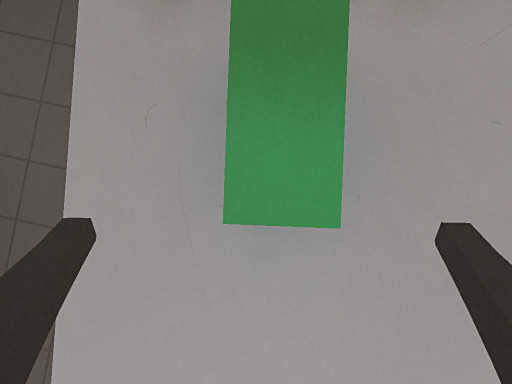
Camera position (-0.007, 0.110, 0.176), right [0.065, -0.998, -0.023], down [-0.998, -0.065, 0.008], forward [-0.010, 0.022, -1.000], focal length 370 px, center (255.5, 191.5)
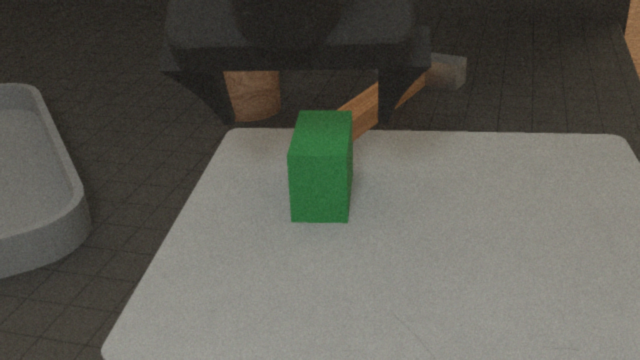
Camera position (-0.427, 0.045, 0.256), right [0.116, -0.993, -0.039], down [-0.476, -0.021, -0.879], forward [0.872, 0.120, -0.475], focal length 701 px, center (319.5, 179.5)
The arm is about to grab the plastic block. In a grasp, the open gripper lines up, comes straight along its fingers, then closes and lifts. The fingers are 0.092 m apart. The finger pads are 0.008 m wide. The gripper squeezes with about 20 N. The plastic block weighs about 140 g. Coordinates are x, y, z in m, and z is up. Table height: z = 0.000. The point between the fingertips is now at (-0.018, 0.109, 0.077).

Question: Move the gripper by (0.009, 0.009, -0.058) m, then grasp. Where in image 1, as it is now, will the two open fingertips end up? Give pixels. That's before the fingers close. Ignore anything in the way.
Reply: (136, 189) and (352, 192)

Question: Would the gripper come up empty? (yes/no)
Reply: no

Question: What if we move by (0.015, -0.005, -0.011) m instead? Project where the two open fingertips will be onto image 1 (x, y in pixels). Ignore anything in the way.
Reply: (129, 173) and (441, 176)
